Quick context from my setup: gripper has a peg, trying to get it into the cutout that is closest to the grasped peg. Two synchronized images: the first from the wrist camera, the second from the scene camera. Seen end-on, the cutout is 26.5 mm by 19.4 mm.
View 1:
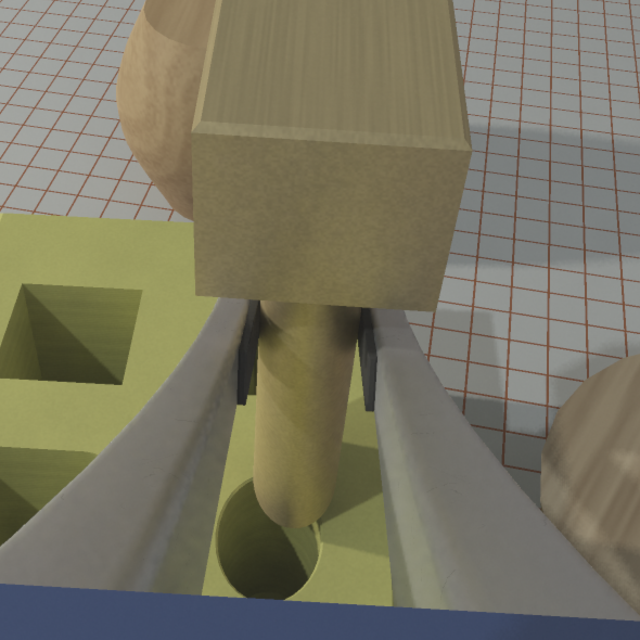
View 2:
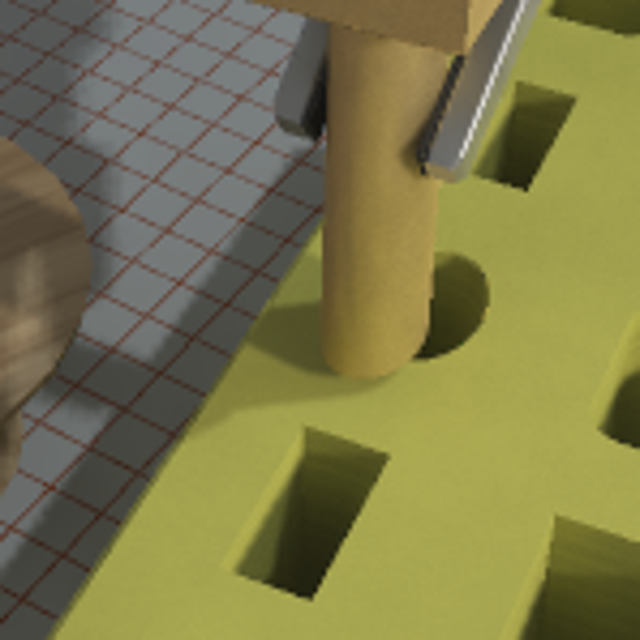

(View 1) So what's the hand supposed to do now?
Swing the peg's rear end 2° away from the camera, pivoting on its bottom. Move the peg 4.3 mm left and 11.9 mm towards the camera. Then slide it straight in.
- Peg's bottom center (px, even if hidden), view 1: [294, 477]
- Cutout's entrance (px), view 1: [269, 535]
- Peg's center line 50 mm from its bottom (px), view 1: [310, 307]
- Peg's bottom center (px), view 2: [374, 335]
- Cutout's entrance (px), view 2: [425, 302]
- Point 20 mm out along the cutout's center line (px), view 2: [433, 212]
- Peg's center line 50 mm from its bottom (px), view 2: [388, 80]
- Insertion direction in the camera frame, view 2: [-0.03, 0.74, 0.68]
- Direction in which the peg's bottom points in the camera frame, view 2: [-0.03, 0.77, 0.64]
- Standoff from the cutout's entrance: 1.6 mm
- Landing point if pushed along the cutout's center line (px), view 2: [374, 342]
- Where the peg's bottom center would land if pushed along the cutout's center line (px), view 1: [294, 482]
